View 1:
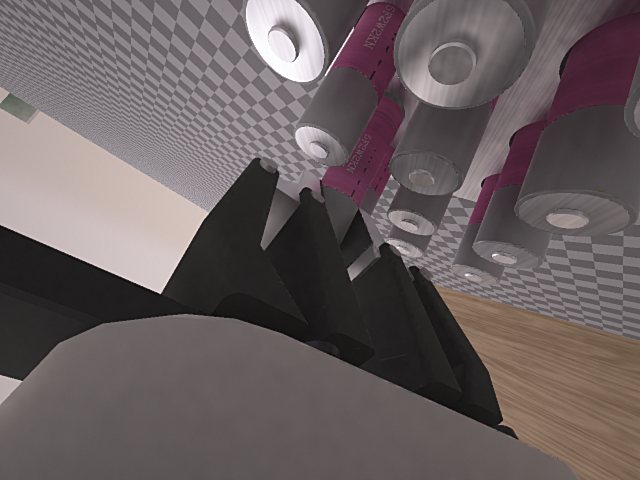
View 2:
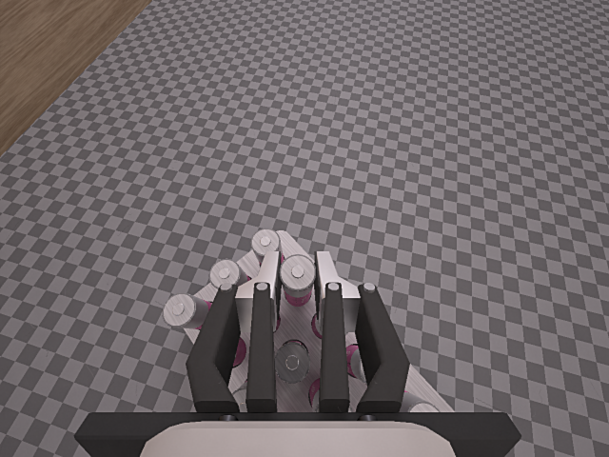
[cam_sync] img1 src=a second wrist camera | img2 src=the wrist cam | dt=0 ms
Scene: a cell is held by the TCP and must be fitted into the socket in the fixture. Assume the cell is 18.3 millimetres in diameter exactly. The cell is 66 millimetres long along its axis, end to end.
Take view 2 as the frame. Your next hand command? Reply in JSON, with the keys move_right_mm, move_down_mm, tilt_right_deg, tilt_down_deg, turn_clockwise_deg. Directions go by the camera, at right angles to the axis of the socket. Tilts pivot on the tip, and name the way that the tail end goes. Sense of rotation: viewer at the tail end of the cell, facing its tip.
{"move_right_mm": 0.0, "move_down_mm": -1.7, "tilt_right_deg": 0, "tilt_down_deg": 0, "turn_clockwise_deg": 0}
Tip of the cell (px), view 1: (382, 113)
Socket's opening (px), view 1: (381, 111)
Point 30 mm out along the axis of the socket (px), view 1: (352, 166)
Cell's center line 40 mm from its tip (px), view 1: (341, 190)
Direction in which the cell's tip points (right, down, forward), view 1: [0.46, -0.87, 0.20]
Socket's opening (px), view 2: (297, 291)
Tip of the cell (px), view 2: (297, 293)
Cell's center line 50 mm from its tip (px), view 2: (297, 278)
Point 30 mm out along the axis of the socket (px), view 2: (297, 283)
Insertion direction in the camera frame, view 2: [0.00, 0.41, 0.91]
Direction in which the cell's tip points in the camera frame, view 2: [0.00, 0.41, 0.91]
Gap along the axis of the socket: 2.3 mm
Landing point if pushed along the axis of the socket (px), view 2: (297, 294)
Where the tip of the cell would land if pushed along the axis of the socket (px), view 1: (384, 109)
